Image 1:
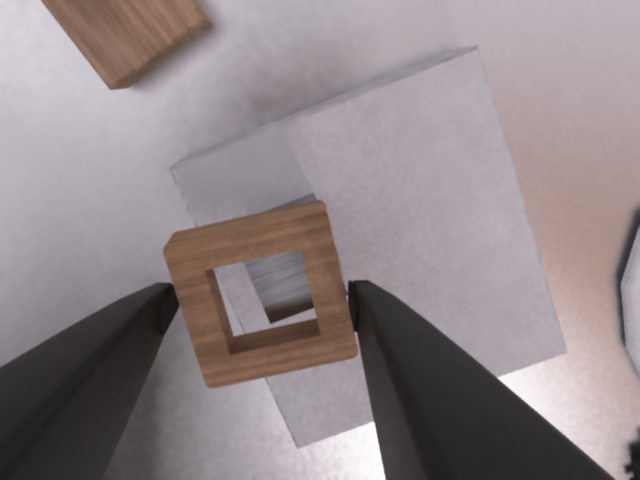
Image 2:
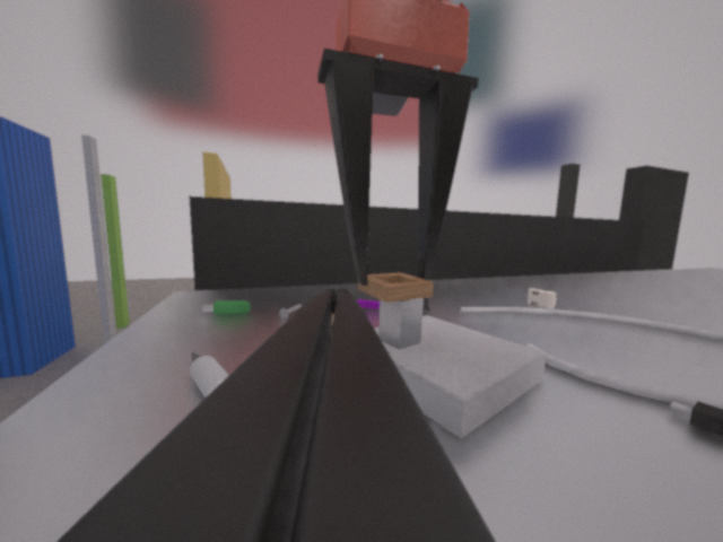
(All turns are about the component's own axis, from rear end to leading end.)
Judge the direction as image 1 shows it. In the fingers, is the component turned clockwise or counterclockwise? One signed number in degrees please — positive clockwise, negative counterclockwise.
-12
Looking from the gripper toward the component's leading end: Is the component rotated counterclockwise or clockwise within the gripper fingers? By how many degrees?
Counterclockwise, 12 degrees
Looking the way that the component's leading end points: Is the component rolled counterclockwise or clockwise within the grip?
Counterclockwise
